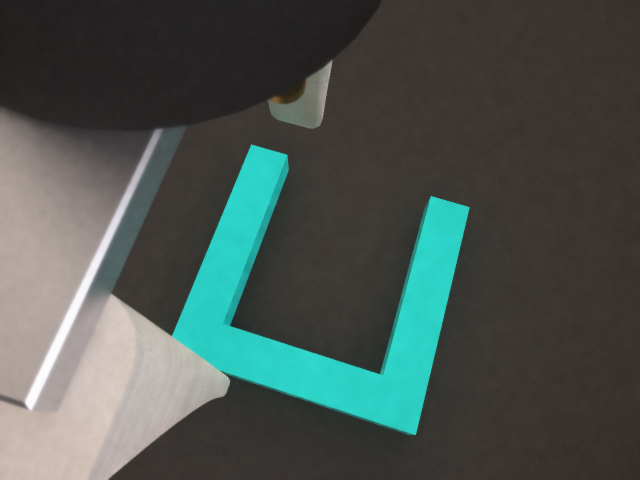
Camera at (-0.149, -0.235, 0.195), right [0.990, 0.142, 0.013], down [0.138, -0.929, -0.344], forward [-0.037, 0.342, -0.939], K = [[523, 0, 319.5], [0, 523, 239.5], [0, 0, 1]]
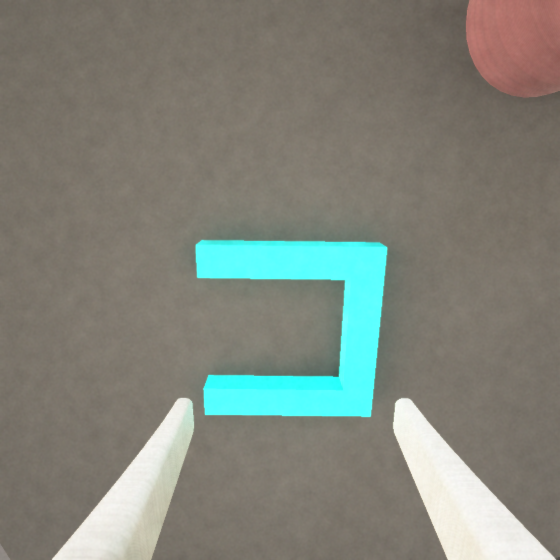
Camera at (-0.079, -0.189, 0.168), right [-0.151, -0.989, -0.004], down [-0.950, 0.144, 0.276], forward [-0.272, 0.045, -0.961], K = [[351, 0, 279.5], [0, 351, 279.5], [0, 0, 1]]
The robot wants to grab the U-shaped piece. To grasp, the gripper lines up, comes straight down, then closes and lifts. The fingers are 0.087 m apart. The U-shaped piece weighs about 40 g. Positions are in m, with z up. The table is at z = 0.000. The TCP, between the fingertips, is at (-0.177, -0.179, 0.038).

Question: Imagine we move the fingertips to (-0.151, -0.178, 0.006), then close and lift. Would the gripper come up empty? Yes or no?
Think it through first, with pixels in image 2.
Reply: Open fingertips: (194, 330) and (368, 330)
Their height above the table: 0.006 m
Way in: a finger hits the U-shaped piece at (379, 321).
Answer: Yes

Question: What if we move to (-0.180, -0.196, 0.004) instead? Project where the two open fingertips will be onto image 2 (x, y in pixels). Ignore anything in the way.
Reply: (240, 373) and (405, 373)

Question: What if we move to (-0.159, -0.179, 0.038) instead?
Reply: (184, 379) and (392, 380)

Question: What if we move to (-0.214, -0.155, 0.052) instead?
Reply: (147, 516) and (352, 517)

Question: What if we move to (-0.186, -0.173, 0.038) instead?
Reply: (184, 434) and (381, 434)

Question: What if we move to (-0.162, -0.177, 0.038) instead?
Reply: (179, 384) and (386, 385)

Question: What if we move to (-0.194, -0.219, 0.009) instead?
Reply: (288, 397) and (455, 397)
